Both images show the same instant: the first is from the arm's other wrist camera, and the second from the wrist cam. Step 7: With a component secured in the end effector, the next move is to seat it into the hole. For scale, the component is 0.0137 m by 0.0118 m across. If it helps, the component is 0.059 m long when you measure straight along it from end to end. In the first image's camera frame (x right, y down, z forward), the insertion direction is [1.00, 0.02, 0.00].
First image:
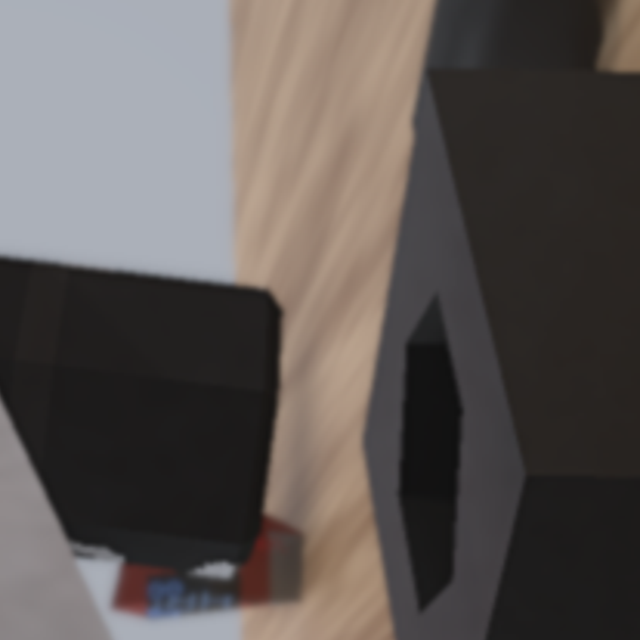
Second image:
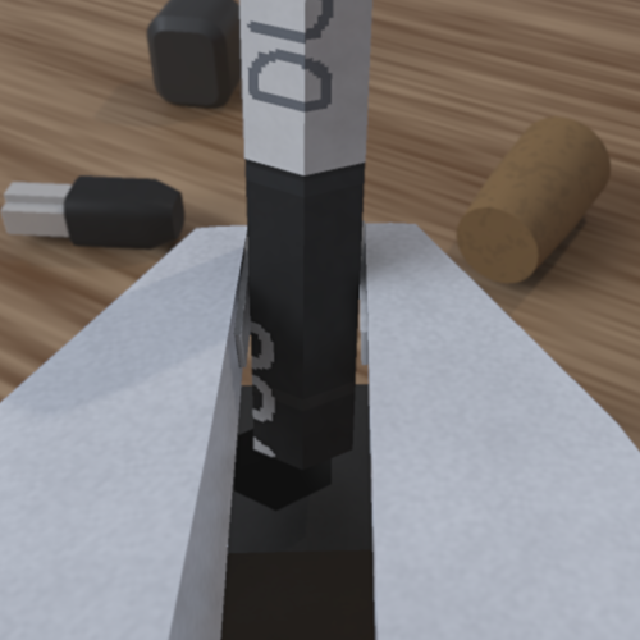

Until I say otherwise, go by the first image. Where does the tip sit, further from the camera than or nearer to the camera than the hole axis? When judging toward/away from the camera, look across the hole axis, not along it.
Nearer
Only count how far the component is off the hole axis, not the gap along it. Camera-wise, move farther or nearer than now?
Farther
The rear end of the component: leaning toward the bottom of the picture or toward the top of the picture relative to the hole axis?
Up
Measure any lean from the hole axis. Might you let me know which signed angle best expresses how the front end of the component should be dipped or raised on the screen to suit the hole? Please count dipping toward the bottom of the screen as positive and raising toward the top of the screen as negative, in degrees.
-6°
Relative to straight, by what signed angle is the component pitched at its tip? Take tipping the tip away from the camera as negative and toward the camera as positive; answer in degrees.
+3°
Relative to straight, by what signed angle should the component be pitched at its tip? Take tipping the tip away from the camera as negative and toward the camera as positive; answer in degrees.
-3°
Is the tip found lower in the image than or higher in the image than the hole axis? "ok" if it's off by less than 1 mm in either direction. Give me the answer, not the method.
ok
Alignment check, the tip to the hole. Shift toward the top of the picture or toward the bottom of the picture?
Down
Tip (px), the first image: (266, 437)
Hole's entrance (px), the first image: (428, 455)
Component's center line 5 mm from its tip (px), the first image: (156, 423)
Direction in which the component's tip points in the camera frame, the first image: [0.99, 0.12, -0.07]
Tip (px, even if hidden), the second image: (304, 434)
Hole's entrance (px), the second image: (279, 460)
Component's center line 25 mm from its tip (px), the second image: (305, 263)
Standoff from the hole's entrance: 8.3 mm
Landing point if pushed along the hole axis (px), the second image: (307, 477)
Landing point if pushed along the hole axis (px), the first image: (448, 440)
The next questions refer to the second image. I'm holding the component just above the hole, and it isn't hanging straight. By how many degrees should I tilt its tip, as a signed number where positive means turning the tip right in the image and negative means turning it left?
3°
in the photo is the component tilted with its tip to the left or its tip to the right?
left
